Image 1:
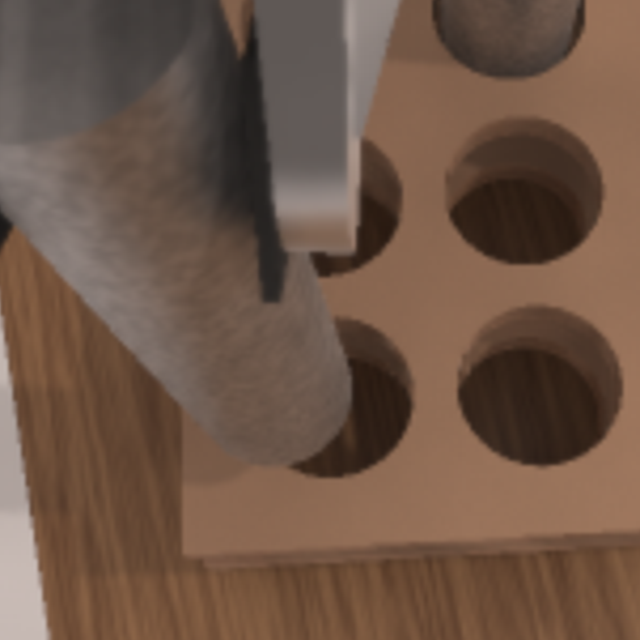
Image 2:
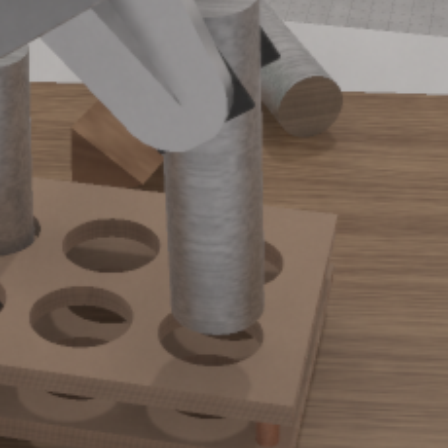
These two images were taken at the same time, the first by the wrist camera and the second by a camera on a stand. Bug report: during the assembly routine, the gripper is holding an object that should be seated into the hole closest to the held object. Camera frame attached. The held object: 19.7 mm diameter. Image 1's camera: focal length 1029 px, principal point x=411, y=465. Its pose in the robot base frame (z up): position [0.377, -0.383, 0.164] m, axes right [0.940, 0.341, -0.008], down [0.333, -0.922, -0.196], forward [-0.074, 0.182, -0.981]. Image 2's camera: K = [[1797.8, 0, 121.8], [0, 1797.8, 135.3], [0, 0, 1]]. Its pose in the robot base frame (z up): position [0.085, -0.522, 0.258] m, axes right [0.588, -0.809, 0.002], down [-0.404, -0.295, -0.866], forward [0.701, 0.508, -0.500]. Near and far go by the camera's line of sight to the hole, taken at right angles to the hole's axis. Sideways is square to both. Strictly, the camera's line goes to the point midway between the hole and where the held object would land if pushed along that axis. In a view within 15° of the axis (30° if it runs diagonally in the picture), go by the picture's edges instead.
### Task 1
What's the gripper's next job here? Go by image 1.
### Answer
Swing the object's rear end 3° toward the camera, pivoting on its tip. Move the object 7 mm right. Then push it straight in.
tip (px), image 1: x=274, y=391
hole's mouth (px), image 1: x=331, y=396
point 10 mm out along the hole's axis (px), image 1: x=324, y=375
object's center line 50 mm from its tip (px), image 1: x=158, y=196
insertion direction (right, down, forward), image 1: [0.01, 0.20, 0.98]
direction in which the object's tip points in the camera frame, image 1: [0.06, 0.24, 0.97]
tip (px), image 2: x=217, y=305
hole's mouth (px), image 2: x=210, y=333
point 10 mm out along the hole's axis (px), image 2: x=211, y=295
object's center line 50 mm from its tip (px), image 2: x=210, y=101
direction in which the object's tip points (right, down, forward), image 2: [0.05, 0.85, 0.53]
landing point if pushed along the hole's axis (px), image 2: x=216, y=352
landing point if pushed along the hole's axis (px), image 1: x=286, y=414
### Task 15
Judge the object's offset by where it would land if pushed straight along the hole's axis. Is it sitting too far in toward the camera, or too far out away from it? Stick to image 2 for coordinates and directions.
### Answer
Too far in toward the camera
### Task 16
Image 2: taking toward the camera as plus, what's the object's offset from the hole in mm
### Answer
+7 mm
